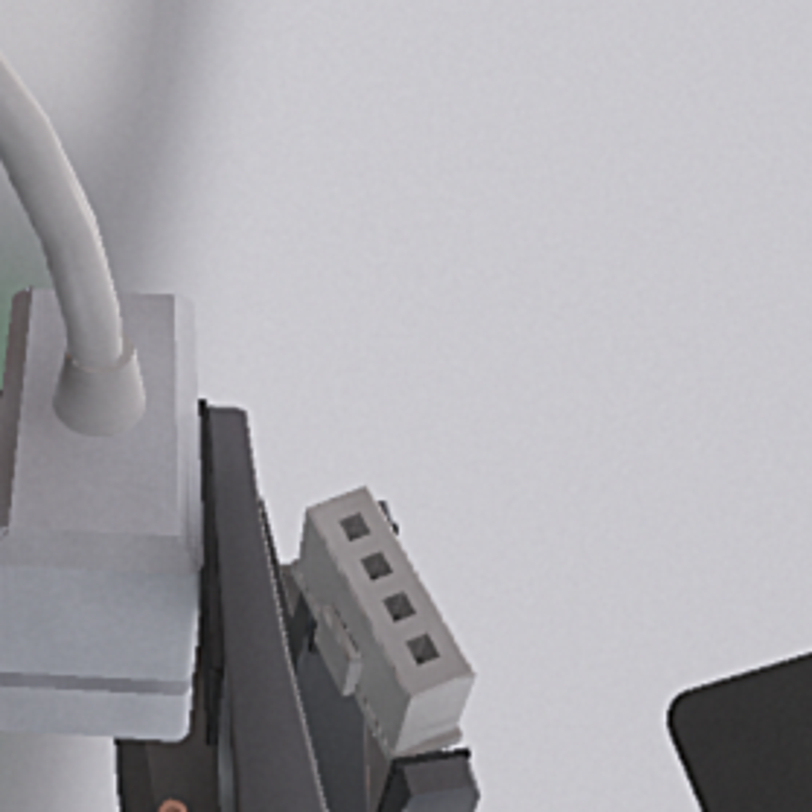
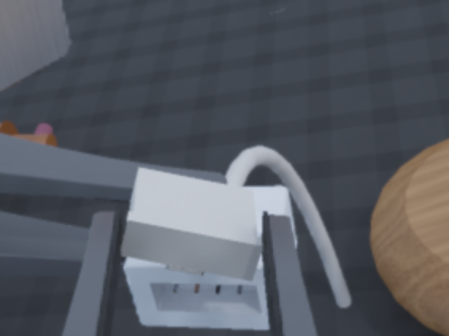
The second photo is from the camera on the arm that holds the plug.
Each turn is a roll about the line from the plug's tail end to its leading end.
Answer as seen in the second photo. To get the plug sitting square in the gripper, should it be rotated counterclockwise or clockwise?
Counterclockwise
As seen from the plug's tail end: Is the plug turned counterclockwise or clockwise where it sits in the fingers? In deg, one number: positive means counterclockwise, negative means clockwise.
-13
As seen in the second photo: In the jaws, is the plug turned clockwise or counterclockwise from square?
Clockwise
